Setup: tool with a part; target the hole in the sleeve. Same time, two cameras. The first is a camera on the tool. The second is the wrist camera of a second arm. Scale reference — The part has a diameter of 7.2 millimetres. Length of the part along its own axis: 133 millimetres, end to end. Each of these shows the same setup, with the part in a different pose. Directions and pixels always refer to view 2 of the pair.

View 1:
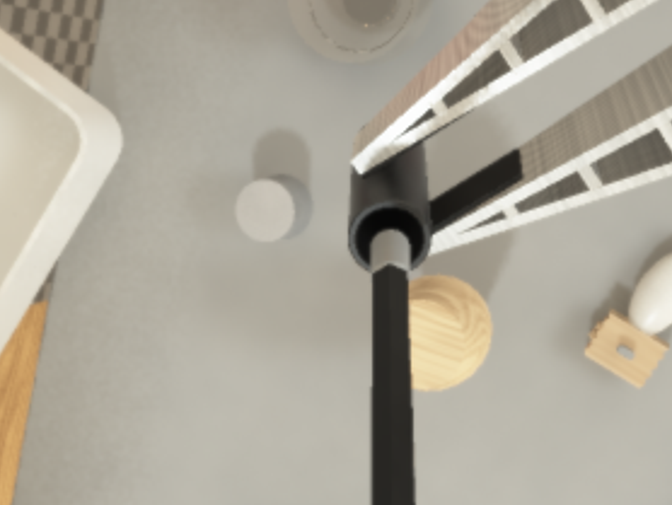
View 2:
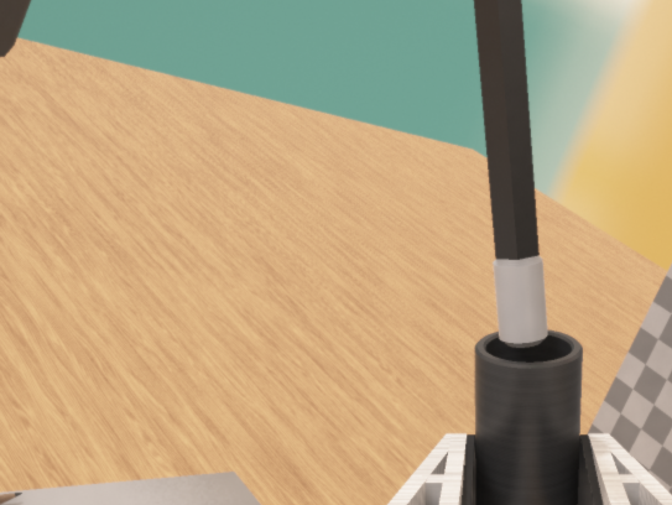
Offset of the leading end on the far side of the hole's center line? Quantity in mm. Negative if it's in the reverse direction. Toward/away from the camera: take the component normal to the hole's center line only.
0.3
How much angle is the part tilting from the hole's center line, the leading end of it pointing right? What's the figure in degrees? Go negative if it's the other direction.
5
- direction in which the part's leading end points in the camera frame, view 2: [0.08, 0.94, 0.32]

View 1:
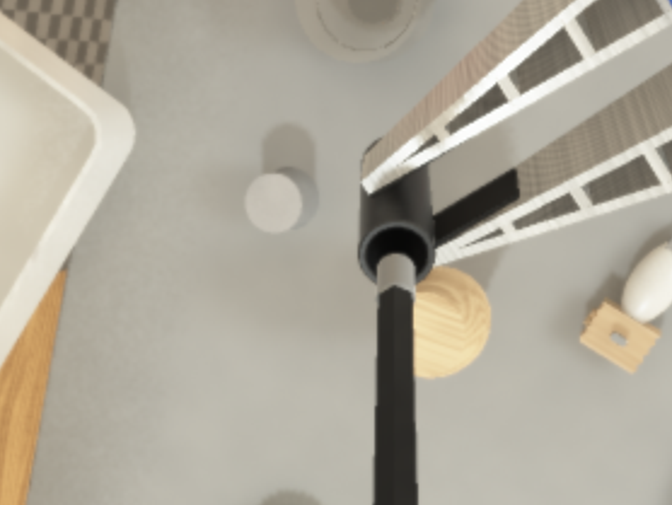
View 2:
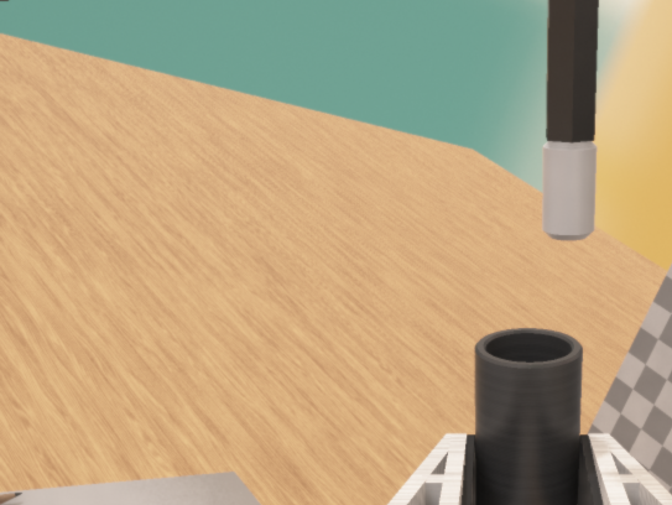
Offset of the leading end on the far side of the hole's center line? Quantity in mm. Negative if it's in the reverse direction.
-2.8
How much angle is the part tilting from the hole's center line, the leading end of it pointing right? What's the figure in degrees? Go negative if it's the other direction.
0
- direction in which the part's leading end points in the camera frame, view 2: [0.01, 0.94, 0.35]

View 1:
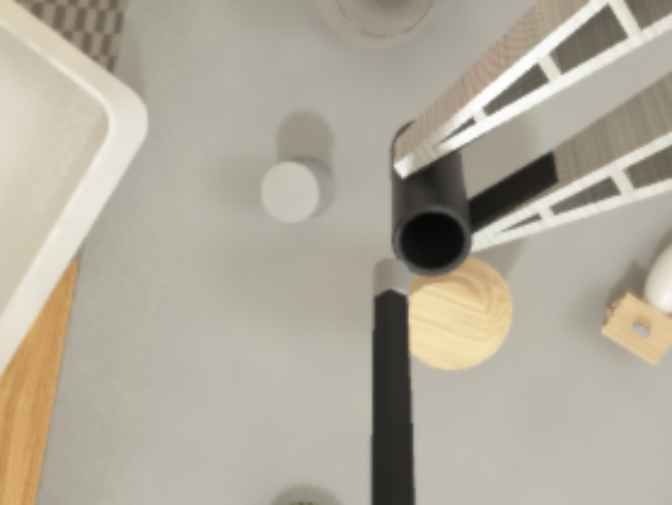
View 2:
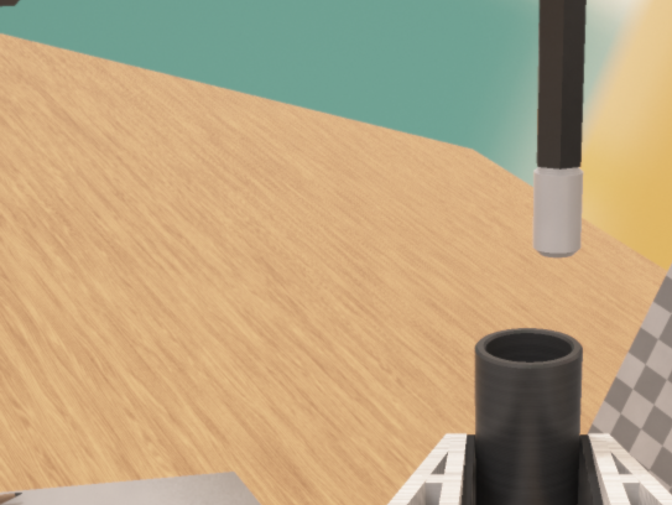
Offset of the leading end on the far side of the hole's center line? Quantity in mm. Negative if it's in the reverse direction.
7.5
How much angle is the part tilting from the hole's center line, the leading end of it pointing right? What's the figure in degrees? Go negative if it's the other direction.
0
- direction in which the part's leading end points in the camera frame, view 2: [0.00, 0.93, 0.37]

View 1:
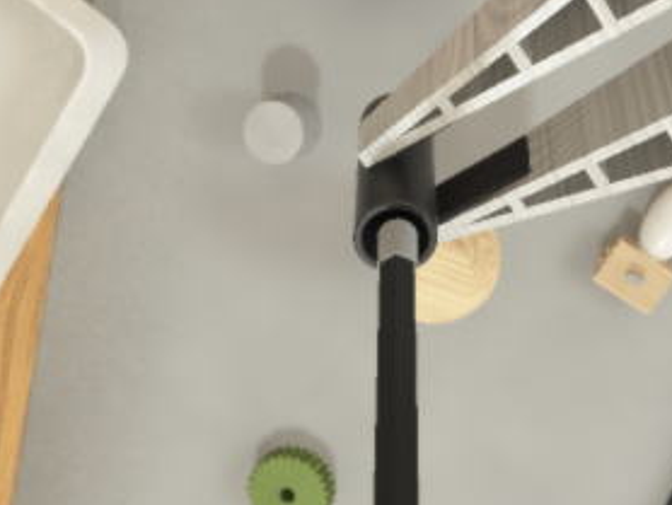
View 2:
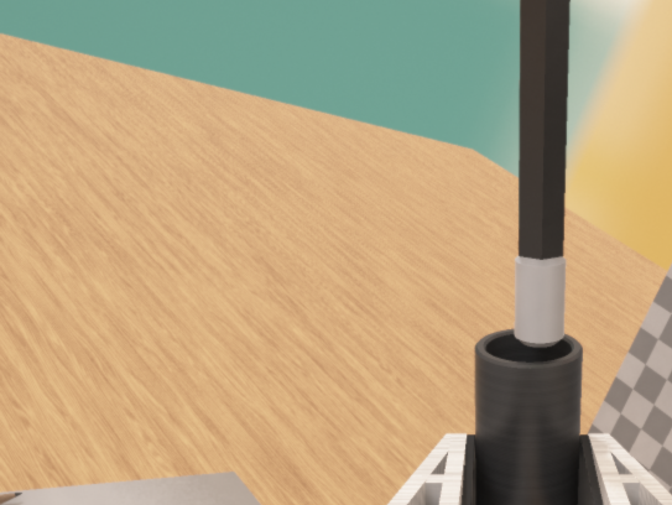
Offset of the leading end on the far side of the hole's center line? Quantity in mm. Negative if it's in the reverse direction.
-1.4
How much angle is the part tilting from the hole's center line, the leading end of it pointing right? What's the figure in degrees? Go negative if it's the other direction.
0
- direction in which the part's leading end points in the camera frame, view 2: [0.00, 0.93, 0.37]
